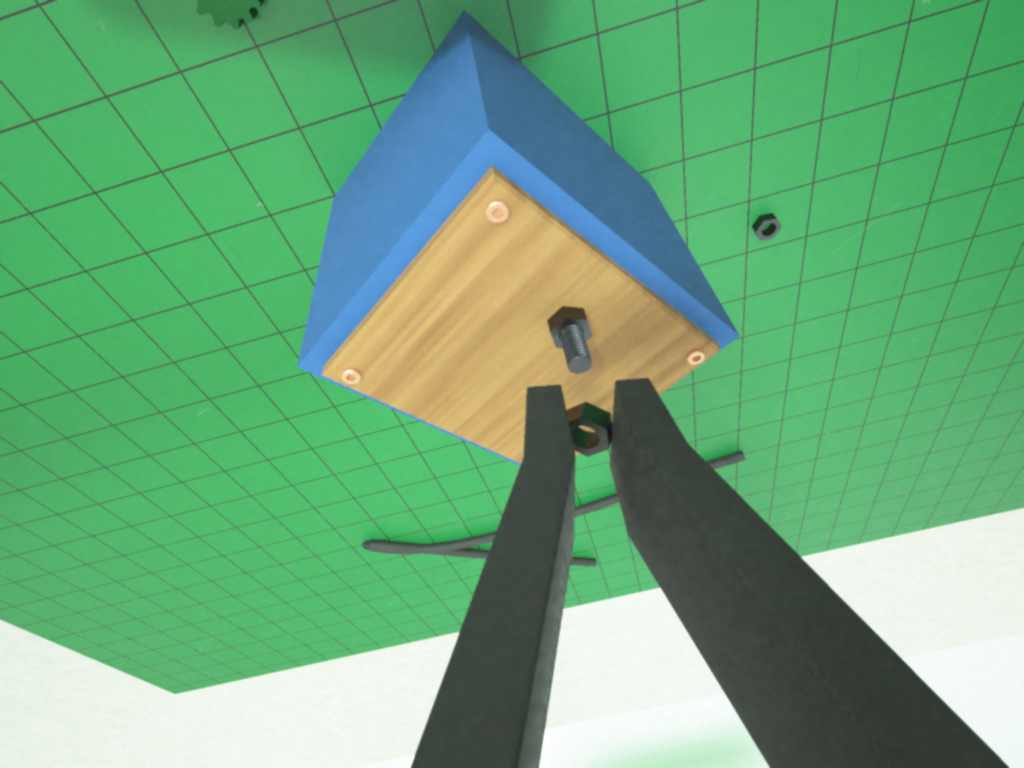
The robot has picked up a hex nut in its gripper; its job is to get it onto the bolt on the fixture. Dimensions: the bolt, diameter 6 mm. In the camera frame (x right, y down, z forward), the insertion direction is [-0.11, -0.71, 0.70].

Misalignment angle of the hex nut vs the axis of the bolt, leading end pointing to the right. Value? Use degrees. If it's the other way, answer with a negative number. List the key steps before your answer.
Leading end at (589, 420)
10 mm back along its center line: (578, 454)
If it were straight, that would be at (600, 459)
The difference has a component of 19.8 px to the left
At about 5.11 px/mm, that's 19.8 / 5.11 = 3.9 mm
Its rear end leans asin(3.9 / 10) = 23° that way, so its leading end points to the right
Final answer: 23

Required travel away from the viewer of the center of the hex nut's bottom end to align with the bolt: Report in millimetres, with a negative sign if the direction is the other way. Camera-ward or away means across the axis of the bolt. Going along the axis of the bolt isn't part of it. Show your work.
Leading end at (589, 420), bolt at (580, 365)
Gap along the axis ≈ 18.7 mm
Pushed straight on, it lands at (573, 359)
Its miss has a component of 7.6 px toward the viewer
Scale that way ≈ 3.04 px/mm
Offset = 7.6 / 3.04 = 2.5 mm
Final answer: 2.5

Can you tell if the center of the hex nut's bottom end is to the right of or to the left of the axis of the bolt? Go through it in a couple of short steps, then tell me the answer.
Leading end at (589, 420), bolt at (580, 365)
Gap along the axis ≈ 18.7 mm
Pushed straight on, it lands at (573, 359)
Its miss has a component of 5.0 px to the left
Scale that way ≈ 4.33 px/mm
Offset = 5.0 / 4.33 = 1.2 mm
Final answer: left

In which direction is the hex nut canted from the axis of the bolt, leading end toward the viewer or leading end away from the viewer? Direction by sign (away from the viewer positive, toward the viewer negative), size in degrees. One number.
12

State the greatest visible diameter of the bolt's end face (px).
25

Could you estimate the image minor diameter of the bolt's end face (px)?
17

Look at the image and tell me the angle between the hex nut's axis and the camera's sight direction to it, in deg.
45

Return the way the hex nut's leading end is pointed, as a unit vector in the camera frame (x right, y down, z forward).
[0.32, -0.62, 0.72]

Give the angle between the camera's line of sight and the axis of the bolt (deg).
46
